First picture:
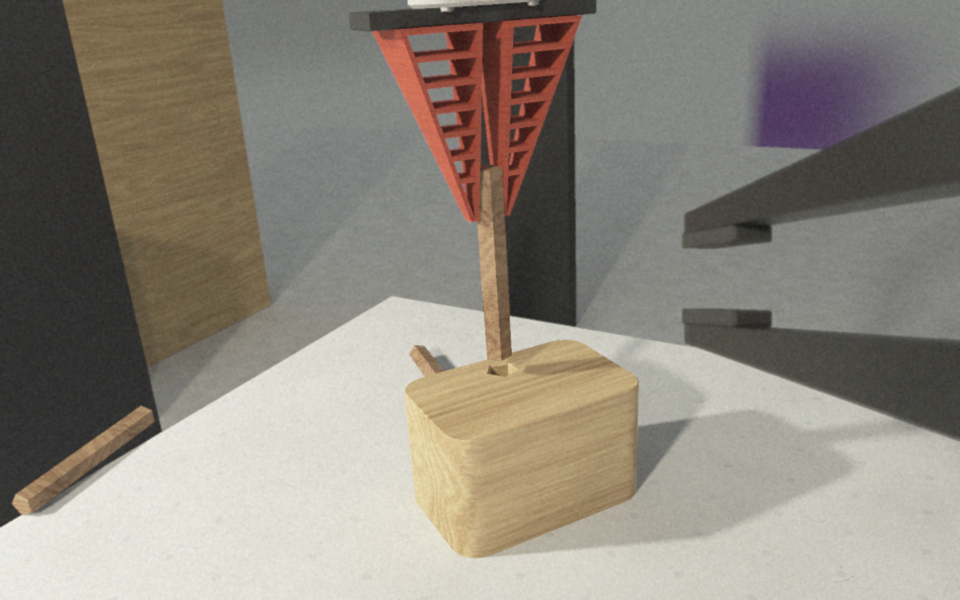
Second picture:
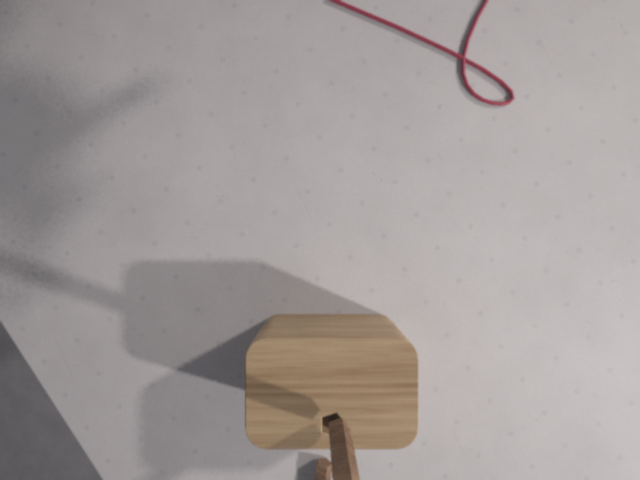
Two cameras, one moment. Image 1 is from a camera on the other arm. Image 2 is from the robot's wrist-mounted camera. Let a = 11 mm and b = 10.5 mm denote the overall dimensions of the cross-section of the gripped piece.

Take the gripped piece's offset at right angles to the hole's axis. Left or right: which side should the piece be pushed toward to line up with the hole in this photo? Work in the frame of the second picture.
left

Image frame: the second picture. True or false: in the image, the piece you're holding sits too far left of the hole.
False

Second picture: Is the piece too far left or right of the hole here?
right

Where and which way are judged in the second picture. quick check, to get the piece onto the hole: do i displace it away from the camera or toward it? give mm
away from the camera, 3.0 mm

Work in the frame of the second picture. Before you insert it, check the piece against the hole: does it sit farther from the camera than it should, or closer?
Closer
